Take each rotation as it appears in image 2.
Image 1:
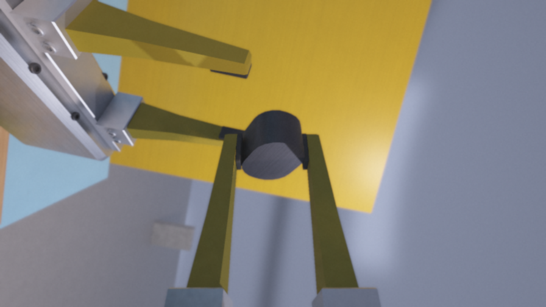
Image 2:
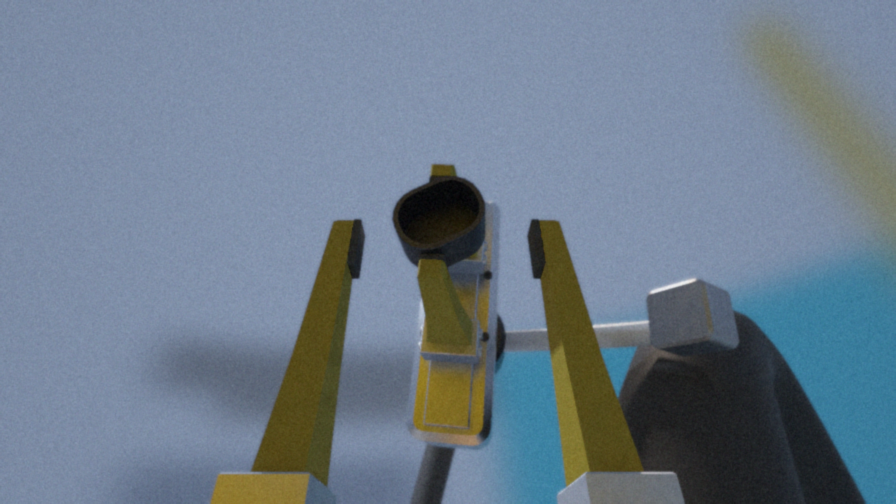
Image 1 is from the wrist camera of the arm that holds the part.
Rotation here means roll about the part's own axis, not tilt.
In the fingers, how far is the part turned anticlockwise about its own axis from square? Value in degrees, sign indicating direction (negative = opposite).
30
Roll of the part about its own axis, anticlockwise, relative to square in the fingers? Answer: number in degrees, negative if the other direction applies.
30
